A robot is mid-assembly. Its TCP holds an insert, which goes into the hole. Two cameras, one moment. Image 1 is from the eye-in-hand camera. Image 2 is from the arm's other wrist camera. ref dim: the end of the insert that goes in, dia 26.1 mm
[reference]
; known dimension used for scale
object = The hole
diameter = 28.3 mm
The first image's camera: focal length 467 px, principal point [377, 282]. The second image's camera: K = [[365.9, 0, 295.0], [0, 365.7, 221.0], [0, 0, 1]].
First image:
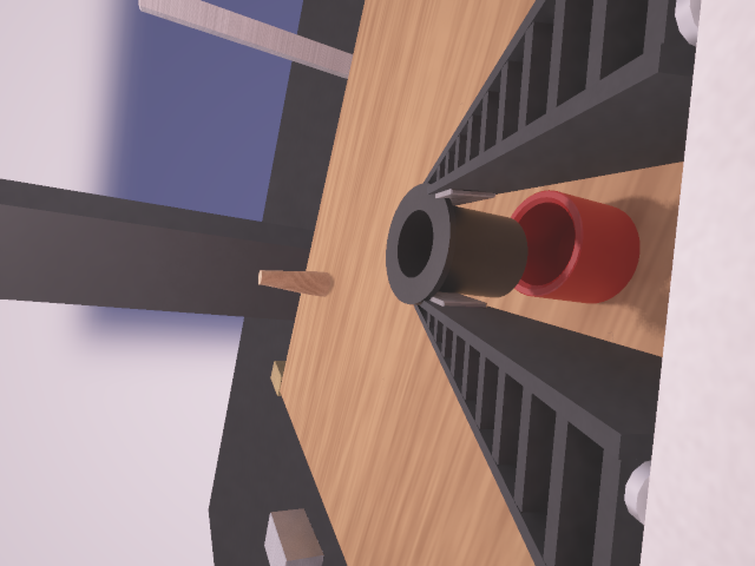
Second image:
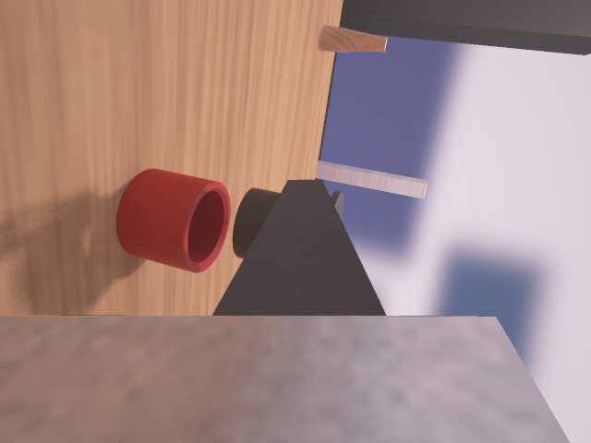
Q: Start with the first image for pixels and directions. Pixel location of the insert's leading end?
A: [497, 257]
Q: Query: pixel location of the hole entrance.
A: [537, 243]
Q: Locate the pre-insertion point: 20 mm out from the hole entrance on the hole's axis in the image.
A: [490, 234]
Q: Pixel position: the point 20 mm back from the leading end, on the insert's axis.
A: [446, 249]
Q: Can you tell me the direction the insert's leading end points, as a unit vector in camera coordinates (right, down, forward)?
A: [0.89, 0.10, 0.44]
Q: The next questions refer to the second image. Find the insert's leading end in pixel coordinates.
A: [248, 222]
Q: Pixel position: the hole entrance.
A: [210, 227]
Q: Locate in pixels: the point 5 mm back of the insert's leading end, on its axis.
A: [261, 225]
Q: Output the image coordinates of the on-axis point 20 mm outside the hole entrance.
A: [258, 239]
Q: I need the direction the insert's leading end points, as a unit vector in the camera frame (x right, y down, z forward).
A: [-0.95, -0.21, 0.23]
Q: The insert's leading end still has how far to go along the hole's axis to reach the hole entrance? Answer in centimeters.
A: 1.64 cm
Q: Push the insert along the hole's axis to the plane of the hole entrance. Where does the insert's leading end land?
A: [207, 213]
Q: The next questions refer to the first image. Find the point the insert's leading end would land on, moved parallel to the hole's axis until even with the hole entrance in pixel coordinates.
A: [535, 263]
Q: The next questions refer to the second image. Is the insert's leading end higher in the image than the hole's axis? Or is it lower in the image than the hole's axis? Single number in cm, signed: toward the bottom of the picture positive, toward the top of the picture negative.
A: -0.50
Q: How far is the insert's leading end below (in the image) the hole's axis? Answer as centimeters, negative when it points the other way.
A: -0.50
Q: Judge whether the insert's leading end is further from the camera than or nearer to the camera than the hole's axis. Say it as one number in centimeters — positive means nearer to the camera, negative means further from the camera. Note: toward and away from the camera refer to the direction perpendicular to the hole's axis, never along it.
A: +0.47
